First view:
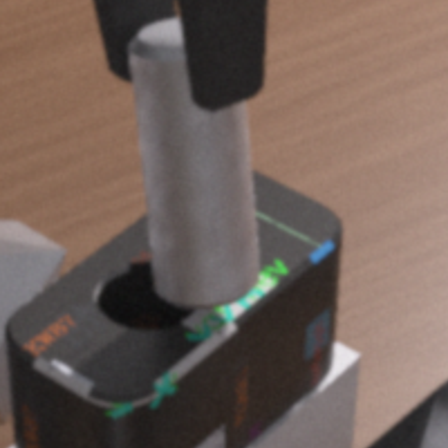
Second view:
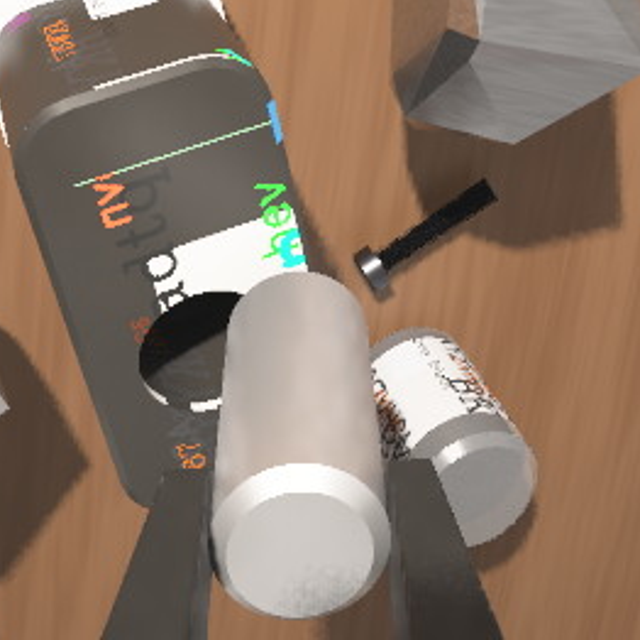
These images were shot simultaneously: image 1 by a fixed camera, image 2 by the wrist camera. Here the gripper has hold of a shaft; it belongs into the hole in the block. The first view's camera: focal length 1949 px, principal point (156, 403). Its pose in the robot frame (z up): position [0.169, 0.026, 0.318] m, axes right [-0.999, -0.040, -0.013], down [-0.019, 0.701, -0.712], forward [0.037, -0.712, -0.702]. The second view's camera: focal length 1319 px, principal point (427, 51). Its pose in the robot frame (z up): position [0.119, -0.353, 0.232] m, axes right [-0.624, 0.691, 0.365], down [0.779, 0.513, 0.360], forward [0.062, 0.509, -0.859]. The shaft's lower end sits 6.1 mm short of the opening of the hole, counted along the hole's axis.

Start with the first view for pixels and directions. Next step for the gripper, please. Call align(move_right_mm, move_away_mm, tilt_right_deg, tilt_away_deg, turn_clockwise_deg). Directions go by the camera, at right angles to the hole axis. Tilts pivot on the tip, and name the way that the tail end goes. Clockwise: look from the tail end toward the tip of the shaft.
align(-11.5, 5.9, 5, -16, 0)
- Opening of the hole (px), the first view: (148, 295)
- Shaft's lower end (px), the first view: (208, 290)
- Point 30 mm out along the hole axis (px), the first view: (145, 170)
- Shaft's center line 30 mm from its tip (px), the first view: (194, 140)
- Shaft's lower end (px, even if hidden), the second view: (297, 328)
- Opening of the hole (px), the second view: (208, 351)
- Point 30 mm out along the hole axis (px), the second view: (261, 483)
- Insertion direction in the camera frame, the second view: [-0.36, -0.36, 0.86]
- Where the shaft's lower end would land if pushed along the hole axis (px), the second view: (286, 305)
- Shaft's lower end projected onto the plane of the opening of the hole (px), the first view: (208, 315)
